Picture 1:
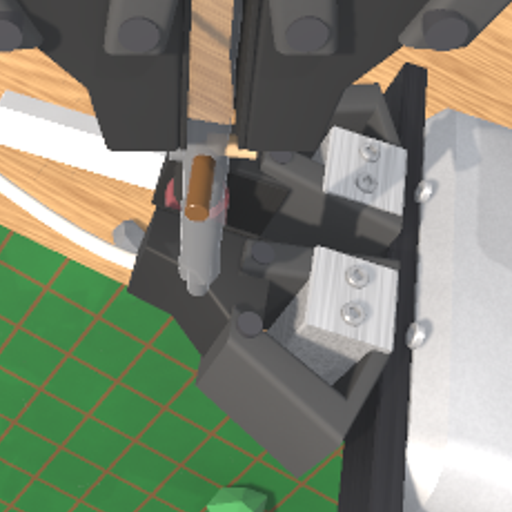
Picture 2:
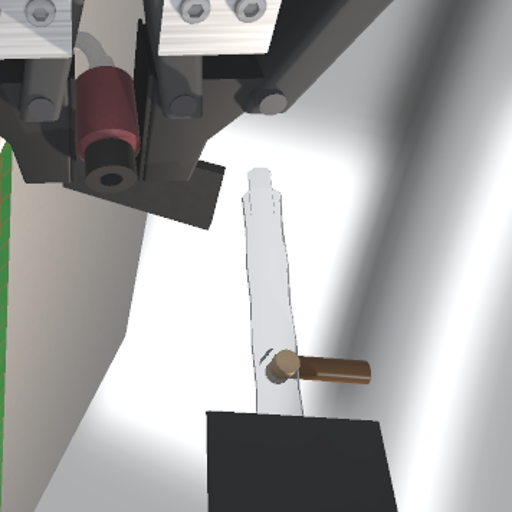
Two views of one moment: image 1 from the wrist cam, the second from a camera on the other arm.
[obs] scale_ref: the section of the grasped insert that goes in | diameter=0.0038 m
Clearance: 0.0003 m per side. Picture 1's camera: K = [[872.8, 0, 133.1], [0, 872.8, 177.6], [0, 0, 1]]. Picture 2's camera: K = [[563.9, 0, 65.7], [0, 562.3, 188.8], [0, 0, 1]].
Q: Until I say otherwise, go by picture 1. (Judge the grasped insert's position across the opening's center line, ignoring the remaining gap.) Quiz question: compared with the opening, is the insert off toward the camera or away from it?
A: Toward it

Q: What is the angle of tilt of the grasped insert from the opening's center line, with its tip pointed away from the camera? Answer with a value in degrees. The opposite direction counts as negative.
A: -8

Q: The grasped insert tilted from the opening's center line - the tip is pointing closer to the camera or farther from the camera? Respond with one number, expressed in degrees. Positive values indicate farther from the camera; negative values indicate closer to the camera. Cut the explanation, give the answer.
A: -8

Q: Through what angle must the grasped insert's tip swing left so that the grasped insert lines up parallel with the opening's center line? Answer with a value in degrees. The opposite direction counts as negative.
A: 1
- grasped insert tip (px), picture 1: (197, 287)
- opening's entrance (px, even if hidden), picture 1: (198, 173)
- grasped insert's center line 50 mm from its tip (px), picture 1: (211, 60)
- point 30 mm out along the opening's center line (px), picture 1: (206, 65)
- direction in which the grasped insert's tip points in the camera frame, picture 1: [0.02, 0.69, 0.73]
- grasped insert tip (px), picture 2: (259, 172)
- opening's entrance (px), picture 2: (111, 179)
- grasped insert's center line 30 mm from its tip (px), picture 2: (273, 340)
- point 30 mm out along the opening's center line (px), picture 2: (124, 338)
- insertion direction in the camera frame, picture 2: [-0.03, -0.85, 0.53]
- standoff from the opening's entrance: 2.5 mm
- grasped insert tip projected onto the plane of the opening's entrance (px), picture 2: (256, 160)
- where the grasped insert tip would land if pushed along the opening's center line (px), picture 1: (197, 294)

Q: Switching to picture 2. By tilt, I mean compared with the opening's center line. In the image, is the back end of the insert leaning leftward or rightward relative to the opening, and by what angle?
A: Leftward, 8°

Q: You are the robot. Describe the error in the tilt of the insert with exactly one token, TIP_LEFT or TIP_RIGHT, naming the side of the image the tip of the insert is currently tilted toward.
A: TIP_RIGHT
